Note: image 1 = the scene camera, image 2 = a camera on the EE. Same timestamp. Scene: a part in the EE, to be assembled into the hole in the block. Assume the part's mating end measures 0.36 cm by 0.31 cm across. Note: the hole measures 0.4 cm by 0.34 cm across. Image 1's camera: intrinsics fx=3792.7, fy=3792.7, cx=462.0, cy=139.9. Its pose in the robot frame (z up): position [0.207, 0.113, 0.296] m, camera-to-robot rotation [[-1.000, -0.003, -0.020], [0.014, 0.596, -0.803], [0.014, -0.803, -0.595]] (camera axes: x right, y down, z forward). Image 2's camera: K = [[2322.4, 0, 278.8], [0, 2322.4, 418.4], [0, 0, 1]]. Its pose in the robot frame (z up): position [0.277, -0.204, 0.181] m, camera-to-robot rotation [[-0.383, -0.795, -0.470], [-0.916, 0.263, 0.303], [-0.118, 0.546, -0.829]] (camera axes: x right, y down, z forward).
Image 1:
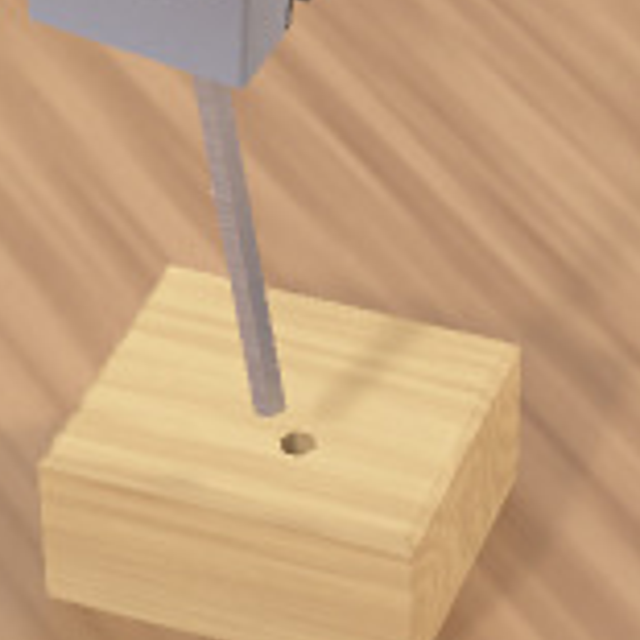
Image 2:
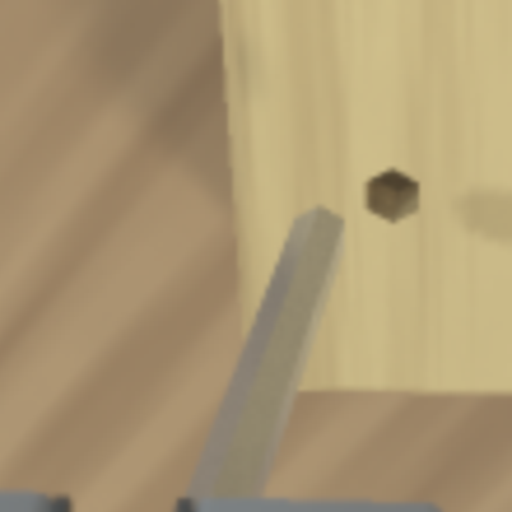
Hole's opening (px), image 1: [297, 443]
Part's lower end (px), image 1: [269, 407]
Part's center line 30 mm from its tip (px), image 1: [224, 158]
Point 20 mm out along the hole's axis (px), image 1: [295, 285]
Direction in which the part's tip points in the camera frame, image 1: [0.11, 0.81, 0.58]
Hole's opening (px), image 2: [392, 195]
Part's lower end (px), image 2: [320, 231]
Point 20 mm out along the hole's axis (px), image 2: [365, 359]
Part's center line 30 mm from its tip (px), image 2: [240, 452]
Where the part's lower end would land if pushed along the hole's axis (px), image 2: [332, 176]
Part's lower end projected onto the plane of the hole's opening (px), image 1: [271, 464]

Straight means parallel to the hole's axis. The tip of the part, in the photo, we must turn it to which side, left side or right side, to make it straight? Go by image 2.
left

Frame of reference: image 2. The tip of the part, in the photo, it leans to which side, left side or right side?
right

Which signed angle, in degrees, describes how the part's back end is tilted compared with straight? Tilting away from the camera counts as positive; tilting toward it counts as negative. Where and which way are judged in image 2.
-7°

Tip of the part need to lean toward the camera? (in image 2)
Yes

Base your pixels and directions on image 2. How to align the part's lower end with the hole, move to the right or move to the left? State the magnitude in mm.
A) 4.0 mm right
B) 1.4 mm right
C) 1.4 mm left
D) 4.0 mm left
A
